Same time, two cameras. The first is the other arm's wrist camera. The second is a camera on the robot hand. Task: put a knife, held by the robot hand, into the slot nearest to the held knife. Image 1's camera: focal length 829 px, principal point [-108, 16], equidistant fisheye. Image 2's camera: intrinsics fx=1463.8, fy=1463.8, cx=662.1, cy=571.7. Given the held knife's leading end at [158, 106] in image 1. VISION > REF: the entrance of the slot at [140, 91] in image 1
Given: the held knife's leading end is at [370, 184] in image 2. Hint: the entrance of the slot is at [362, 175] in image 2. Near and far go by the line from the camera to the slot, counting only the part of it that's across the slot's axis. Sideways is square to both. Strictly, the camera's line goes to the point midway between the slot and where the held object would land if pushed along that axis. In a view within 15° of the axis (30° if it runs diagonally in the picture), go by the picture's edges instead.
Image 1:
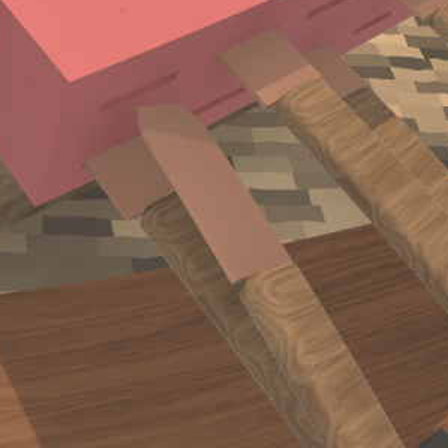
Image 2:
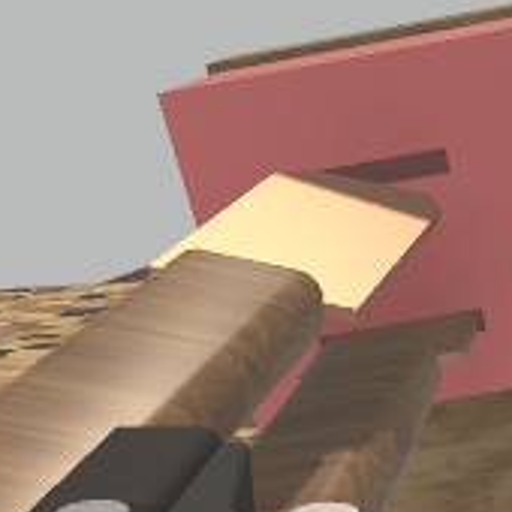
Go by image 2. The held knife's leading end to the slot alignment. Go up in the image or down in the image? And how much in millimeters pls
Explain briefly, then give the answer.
Leading end at [370, 184], slot at [362, 175]
Gap along the axis ≈ 6.3 mm
Pushed straight in, it lands at [377, 178]
Its miss has a component of 2.7 px down in the image
Scale that way ≈ 6.52 px/mm
Offset = 2.7 / 6.52 = 0.4 mm
Final answer: Up, 0.4 mm

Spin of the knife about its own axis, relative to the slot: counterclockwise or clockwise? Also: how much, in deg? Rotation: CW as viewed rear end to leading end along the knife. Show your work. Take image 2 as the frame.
Across its leading end, its midline runs from [310, 172] to [429, 197]
Matched to the slot, that would run from [313, 193] to [428, 175]
So it's rolled about 21° clockwise
Final answer: Clockwise, 21°

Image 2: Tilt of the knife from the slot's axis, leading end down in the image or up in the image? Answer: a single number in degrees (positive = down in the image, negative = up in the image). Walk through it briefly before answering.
Leading end at [370, 184]
50 mm back along its center line: [265, 281]
If it were straight, that would be at [299, 251]
The difference has a component of 31.5 px down in the image
At about 8.16 px/mm, that's 31.5 / 8.16 = 3.9 mm
Its rear end leans asin(3.9 / 50) = 4° that way, so its leading end points up in the image
Final answer: -4

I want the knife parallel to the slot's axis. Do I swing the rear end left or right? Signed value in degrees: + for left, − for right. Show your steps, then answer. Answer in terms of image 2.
Leading end at [370, 184]
50 mm back along its center line: [265, 281]
If it were straight, that would be at [299, 251]
The difference has a component of 38.2 px left
At about 8.14 px/mm, that's 38.2 / 8.14 = 4.7 mm
Its rear end leans asin(4.7 / 50) = 5° that way, so its leading end points right
Final answer: -5
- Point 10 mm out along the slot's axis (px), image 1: [161, 116]
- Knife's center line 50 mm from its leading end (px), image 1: [254, 256]
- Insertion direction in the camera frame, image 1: [-0.43, -0.63, 0.64]
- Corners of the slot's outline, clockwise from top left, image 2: [274, 178], [445, 147], [450, 172], [281, 202]
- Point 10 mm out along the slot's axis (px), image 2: [350, 185]
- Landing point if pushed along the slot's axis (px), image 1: [145, 90]
